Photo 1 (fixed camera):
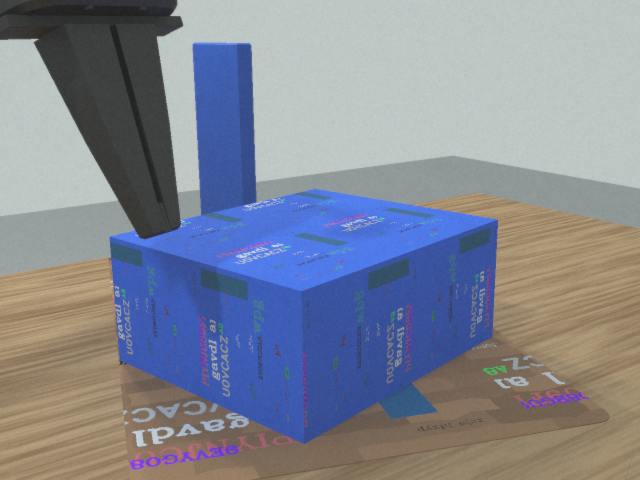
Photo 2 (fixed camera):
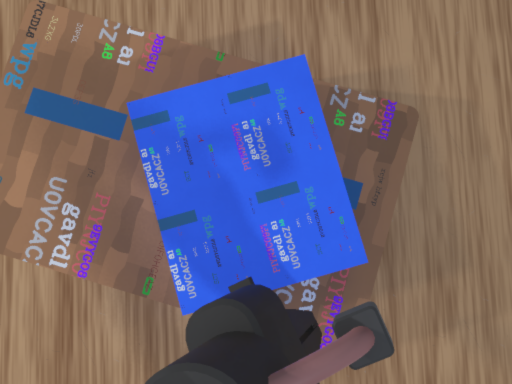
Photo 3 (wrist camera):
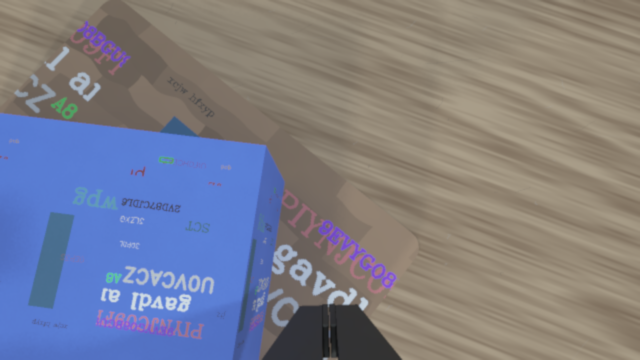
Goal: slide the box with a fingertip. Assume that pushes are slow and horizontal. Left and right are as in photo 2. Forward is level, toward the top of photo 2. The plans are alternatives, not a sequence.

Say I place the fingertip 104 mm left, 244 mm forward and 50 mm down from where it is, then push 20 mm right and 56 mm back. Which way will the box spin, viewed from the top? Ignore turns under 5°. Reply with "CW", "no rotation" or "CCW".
no rotation

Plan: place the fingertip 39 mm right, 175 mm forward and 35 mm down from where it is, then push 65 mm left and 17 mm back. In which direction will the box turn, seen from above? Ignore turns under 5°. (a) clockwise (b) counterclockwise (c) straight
b

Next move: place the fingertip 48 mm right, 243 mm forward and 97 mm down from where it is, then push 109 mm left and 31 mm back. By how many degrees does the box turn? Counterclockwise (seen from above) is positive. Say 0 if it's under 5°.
33
